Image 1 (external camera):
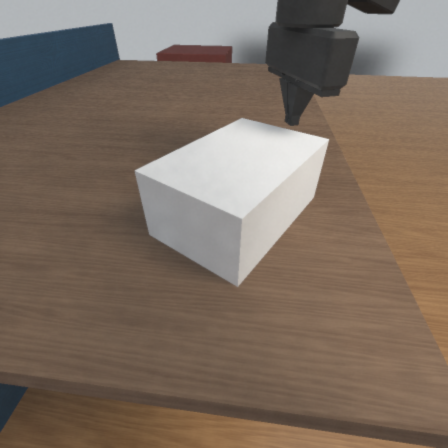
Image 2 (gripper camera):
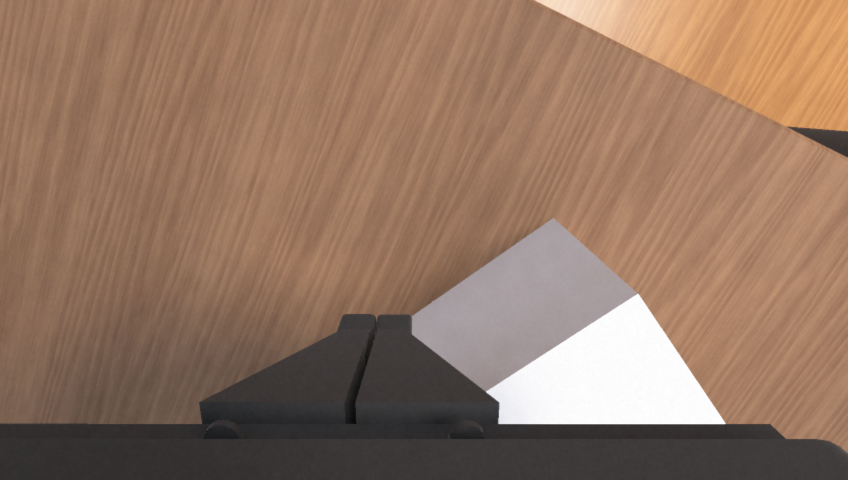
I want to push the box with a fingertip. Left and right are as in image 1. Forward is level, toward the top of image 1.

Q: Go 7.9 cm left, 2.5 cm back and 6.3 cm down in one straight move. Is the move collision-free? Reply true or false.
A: false
